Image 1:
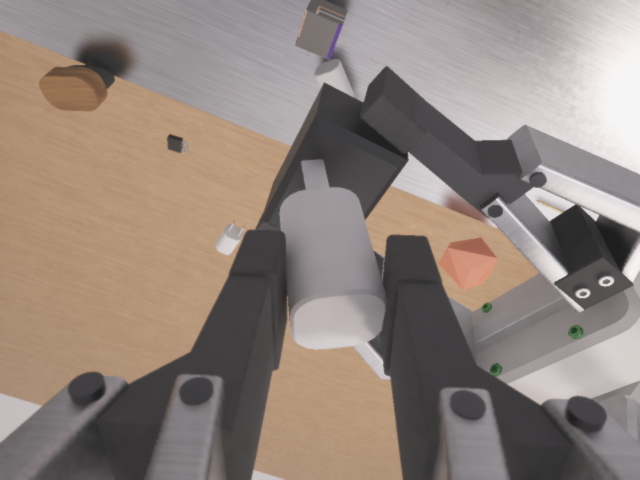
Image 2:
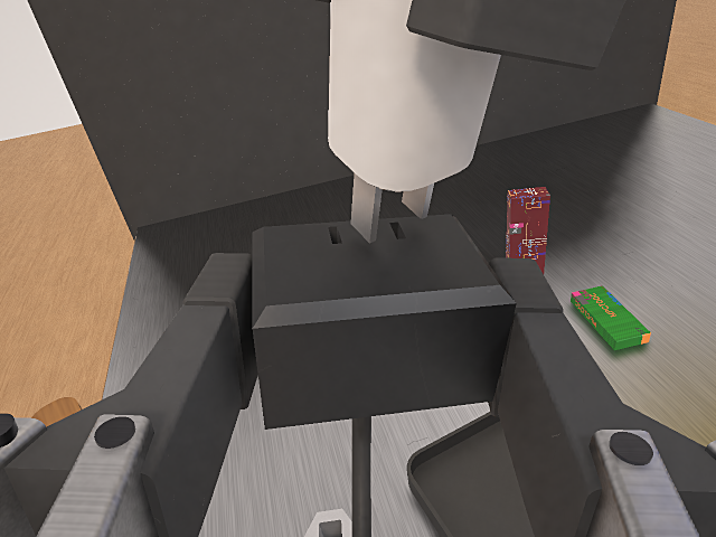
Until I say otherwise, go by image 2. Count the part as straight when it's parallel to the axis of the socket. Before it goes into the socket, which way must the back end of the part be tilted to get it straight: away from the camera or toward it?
The back end must be tilted 14° away from the camera.

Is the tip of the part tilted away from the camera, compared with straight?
Yes

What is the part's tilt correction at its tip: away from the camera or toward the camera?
The tip needs 14° toward the camera.

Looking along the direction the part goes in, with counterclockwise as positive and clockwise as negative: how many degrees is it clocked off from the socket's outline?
26°

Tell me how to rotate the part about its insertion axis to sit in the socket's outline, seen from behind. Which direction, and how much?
Clockwise, 26 degrees

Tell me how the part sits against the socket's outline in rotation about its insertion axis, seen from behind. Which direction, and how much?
Counterclockwise, 26 degrees

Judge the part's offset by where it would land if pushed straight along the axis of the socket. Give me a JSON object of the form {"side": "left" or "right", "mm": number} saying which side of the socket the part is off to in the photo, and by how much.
{"side": "right", "mm": 4.4}

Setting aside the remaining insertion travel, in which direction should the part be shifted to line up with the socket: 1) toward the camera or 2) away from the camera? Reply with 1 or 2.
1

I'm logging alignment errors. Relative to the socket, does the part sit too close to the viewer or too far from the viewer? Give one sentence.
It sits too far from the viewer.

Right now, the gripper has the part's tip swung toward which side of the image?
Left

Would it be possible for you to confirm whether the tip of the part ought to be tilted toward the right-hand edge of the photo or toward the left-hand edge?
It ought to be tilted toward the right-hand edge.

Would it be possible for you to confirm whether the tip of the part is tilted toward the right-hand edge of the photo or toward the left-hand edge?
It is tilted toward the left-hand edge.
